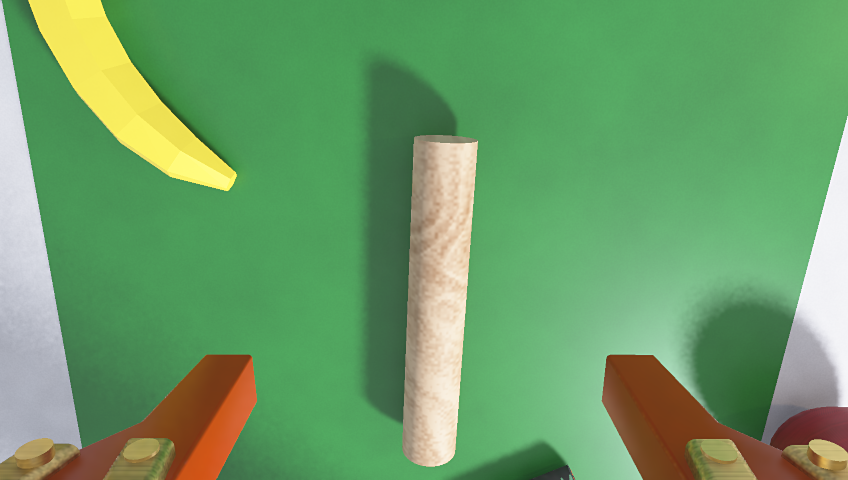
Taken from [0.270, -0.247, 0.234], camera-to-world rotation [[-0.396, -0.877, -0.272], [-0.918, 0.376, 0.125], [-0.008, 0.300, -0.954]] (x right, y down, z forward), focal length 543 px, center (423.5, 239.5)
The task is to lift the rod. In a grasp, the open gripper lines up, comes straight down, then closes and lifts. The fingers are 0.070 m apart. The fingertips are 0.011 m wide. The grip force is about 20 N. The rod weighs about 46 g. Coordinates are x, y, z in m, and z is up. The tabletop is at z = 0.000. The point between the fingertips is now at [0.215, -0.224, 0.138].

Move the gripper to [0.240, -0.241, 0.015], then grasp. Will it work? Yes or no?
Yes
